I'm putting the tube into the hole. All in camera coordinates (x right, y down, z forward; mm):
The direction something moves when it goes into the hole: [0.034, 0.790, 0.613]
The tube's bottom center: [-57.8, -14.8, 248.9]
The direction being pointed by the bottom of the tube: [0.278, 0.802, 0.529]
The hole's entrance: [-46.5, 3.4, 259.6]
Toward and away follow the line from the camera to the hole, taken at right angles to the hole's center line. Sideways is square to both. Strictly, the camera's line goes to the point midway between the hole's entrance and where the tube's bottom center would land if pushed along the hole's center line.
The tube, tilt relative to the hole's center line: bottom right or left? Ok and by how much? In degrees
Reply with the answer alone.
12.5° right
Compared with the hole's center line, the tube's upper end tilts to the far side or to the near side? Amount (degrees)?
8.1° to the far side
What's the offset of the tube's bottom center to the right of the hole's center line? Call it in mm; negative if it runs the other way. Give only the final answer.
-10
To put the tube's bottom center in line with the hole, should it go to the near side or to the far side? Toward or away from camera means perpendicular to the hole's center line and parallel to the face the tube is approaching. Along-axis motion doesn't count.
near side
